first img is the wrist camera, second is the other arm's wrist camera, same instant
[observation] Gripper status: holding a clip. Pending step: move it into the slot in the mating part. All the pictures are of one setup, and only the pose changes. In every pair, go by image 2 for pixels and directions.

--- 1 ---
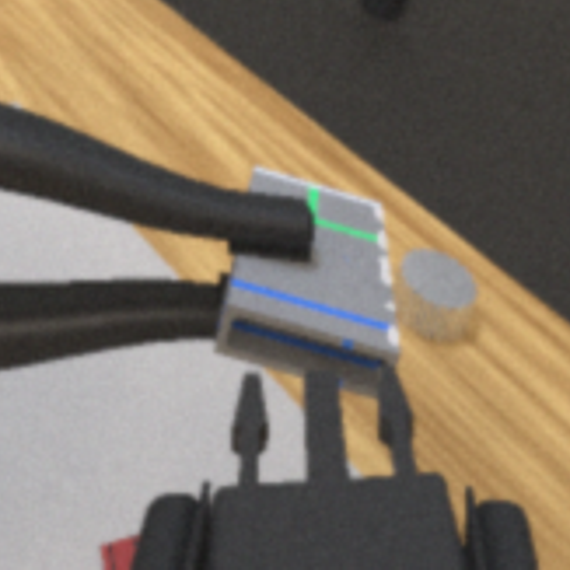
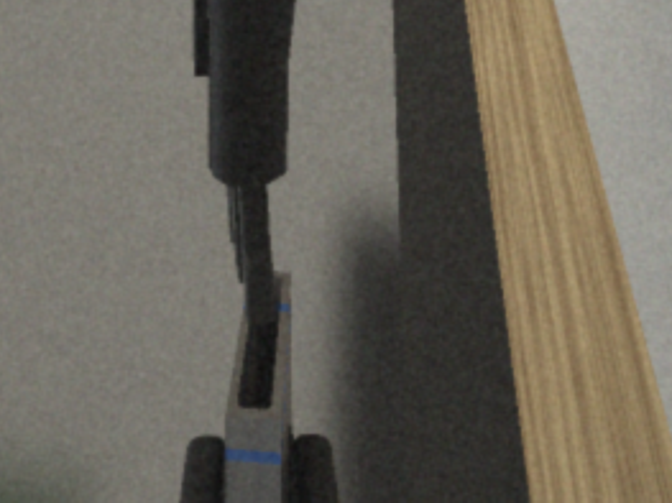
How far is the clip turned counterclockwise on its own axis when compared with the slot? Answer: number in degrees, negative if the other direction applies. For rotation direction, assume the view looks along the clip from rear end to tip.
16
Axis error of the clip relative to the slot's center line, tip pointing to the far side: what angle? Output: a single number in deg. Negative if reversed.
-3
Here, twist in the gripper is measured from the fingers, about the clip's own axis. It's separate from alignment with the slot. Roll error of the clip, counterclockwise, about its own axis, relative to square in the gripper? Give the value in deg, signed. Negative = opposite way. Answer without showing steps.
0
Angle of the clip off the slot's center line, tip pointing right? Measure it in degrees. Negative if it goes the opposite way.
3
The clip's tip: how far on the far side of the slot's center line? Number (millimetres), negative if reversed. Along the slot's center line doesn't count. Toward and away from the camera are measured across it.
2
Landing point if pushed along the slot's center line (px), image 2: [250, 325]
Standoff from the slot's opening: 10 mm

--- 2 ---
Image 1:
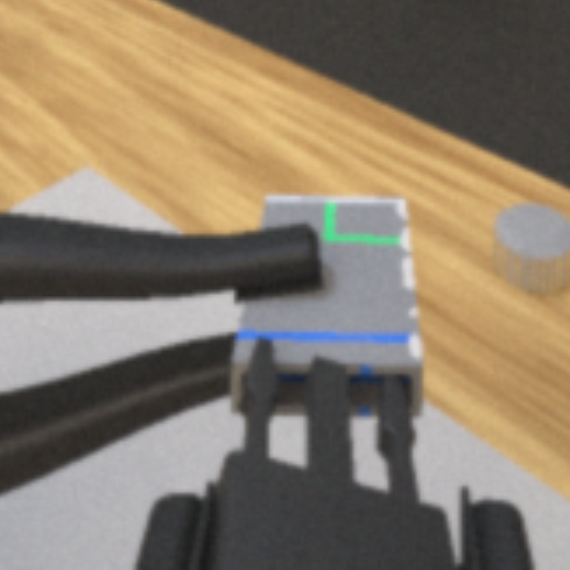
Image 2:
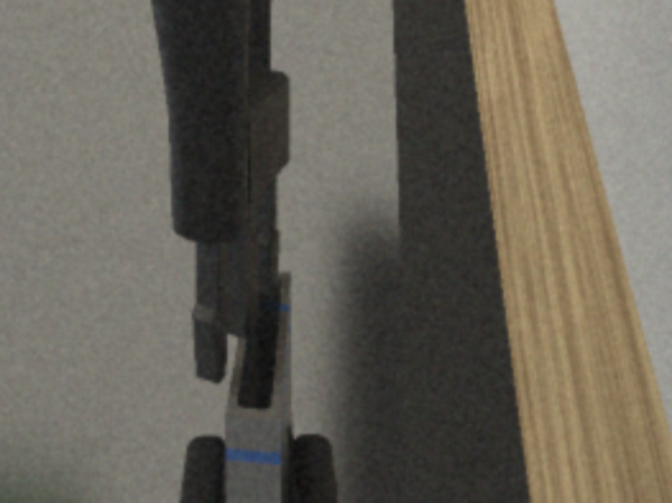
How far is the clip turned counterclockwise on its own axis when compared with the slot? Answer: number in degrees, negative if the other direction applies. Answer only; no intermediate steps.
-18
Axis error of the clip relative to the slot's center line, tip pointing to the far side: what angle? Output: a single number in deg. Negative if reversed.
-4
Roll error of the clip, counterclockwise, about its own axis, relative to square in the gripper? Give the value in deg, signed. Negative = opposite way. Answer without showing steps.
-18
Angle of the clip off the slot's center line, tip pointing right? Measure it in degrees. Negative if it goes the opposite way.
-1
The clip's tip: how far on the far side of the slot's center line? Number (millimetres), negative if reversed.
0
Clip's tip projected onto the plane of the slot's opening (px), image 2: [240, 333]
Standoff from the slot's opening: 1 mm

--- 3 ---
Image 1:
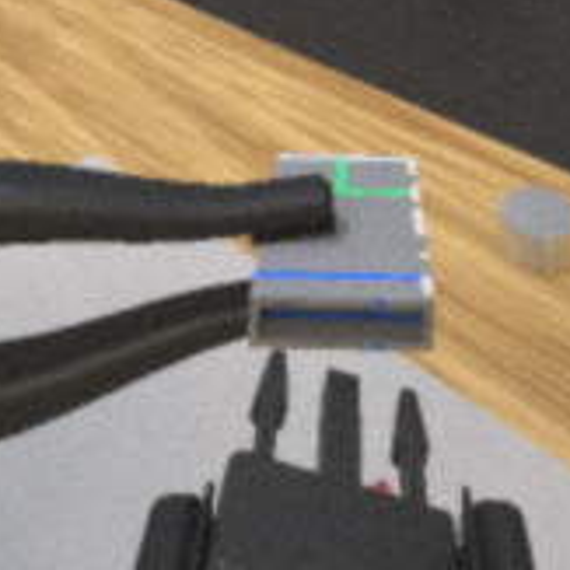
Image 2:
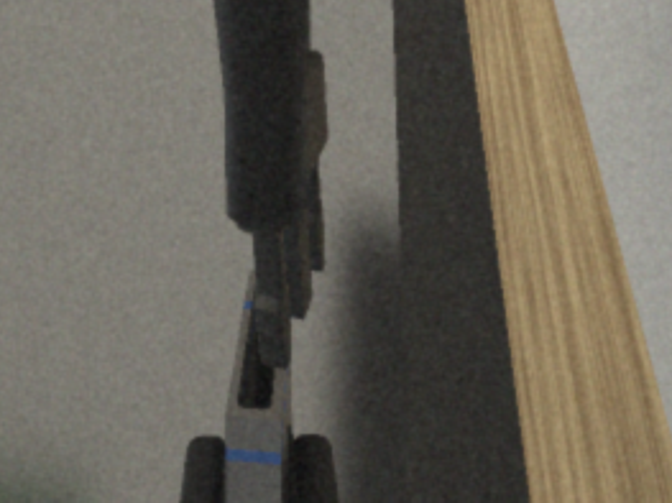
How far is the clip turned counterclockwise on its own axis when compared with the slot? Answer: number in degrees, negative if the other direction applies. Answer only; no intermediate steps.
-14
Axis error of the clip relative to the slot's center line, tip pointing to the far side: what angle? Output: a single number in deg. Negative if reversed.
0
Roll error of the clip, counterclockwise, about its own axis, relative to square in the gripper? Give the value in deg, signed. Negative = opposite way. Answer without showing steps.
-14
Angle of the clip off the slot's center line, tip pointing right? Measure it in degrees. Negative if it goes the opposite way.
3
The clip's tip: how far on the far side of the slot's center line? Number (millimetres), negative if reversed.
0
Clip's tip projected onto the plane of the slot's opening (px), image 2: [296, 335]
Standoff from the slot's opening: 5 mm
